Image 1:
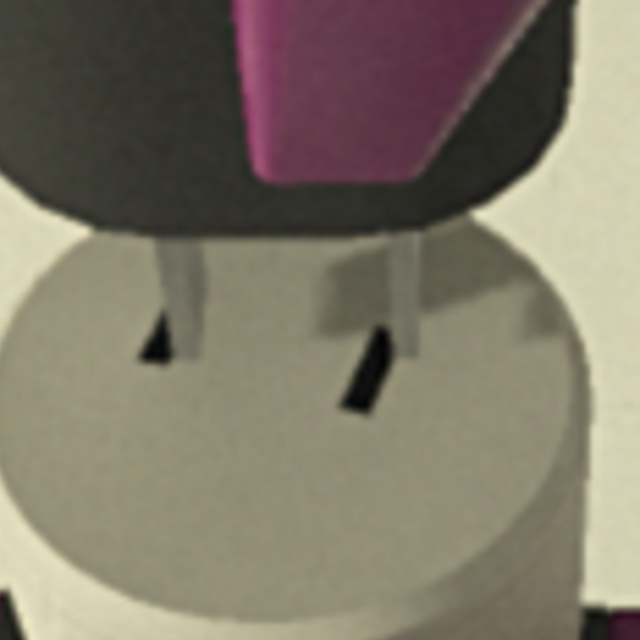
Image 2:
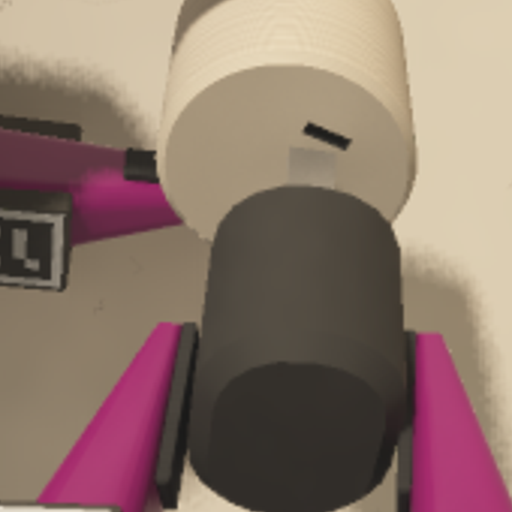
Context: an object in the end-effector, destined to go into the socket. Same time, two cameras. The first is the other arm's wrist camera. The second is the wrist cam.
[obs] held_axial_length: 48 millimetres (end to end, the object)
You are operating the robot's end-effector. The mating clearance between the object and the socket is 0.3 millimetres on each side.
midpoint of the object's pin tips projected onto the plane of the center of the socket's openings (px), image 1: (302, 345)
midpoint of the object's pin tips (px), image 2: (305, 189)
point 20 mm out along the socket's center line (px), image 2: (307, 259)

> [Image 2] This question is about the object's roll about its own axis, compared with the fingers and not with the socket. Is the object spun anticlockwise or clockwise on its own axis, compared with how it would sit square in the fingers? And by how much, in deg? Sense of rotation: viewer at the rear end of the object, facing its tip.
10° clockwise

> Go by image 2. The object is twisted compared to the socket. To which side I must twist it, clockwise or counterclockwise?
Clockwise

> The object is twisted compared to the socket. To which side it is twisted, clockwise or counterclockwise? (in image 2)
Counterclockwise
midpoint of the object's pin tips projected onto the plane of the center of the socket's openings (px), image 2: (305, 180)
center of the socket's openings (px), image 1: (272, 346)

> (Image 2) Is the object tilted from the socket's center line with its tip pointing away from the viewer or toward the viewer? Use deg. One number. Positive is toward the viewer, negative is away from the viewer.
0
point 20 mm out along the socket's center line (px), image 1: (238, 93)
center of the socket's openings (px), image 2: (307, 170)
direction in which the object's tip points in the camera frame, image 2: [-0.03, -0.68, 0.74]

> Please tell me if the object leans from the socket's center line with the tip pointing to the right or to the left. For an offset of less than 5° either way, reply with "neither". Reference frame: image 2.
neither

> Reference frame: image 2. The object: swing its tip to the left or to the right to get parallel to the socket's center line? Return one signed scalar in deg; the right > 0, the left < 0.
-1

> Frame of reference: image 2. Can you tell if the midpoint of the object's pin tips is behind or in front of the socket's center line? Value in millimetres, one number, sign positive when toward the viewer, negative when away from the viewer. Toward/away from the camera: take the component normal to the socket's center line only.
-1.8

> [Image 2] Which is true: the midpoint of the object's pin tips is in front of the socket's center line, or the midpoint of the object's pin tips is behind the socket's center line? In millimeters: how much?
1.8 mm behind
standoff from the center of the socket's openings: 2.1 mm
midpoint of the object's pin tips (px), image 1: (300, 322)
